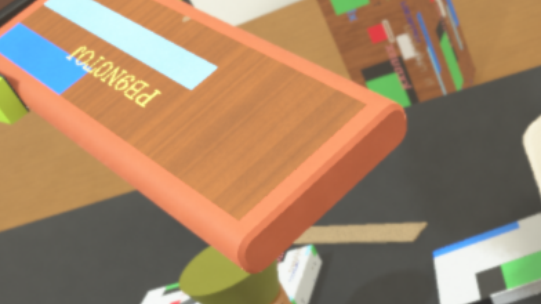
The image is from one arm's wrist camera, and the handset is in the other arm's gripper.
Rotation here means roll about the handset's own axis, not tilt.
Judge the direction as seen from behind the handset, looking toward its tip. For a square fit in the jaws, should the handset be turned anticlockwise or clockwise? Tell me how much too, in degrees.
anticlockwise, 2°
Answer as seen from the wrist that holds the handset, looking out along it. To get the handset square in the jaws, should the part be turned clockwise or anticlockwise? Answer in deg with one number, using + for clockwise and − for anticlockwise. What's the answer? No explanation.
-2
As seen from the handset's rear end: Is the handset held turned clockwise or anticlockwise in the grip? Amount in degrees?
clockwise, 2°
